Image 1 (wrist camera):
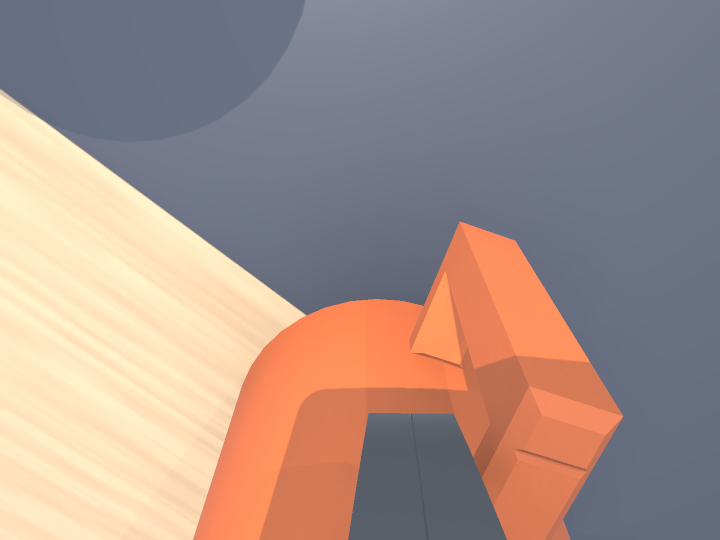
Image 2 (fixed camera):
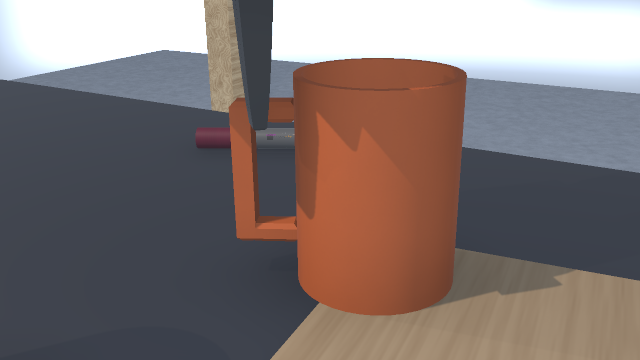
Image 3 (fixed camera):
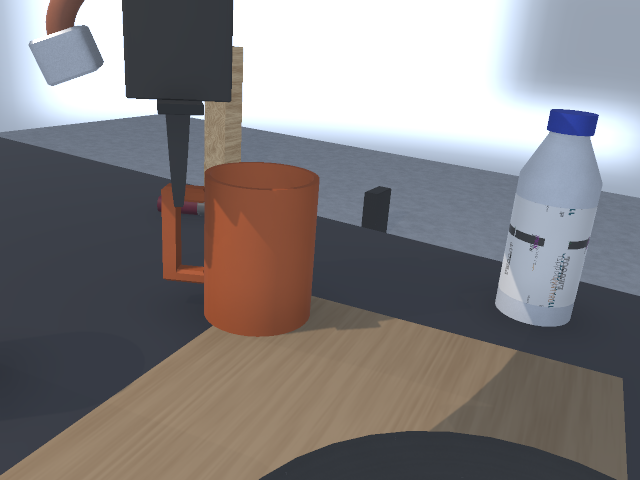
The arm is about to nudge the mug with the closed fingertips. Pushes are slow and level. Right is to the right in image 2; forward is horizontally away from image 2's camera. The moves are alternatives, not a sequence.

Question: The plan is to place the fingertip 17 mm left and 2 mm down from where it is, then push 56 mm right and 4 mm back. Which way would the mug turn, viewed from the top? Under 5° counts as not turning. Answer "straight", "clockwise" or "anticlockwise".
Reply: anticlockwise

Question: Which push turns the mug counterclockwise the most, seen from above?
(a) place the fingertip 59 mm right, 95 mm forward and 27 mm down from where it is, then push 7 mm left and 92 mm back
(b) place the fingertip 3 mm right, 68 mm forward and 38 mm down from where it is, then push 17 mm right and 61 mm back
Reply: (b)

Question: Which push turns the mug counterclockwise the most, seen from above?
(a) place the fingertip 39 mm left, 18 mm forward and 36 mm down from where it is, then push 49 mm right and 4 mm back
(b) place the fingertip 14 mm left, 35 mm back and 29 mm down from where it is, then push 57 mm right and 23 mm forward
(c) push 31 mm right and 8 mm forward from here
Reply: (b)
